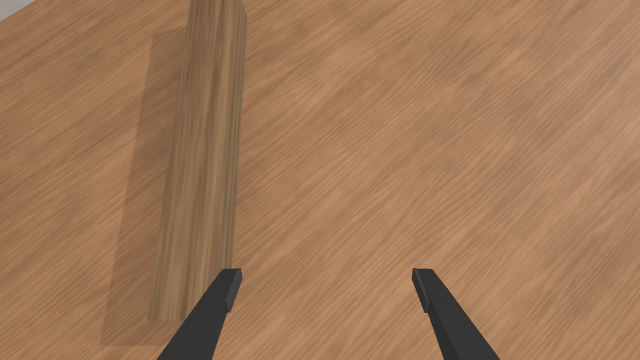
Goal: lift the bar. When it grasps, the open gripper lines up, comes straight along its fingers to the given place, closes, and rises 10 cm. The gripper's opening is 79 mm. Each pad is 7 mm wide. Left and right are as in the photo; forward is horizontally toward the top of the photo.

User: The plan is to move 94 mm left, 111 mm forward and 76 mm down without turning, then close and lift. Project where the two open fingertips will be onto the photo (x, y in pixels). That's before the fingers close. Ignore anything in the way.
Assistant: (165, 129) and (259, 128)

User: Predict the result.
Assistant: It's held firmly, and lifts cleanly.

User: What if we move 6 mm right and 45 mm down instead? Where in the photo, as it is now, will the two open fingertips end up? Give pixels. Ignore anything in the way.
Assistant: (271, 270) and (400, 270)
